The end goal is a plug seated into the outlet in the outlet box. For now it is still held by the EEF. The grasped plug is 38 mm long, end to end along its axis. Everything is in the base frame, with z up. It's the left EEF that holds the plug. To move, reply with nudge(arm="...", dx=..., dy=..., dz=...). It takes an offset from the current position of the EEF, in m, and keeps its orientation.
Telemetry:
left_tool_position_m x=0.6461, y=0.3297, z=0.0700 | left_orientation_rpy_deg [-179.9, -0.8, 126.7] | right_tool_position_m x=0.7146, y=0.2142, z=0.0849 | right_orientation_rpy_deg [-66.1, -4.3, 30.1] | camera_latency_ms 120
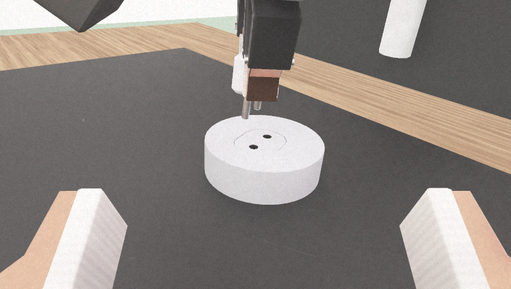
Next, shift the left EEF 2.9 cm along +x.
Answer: nudge(arm="left", dx=0.0290, dy=0.0000, dz=0.0000)
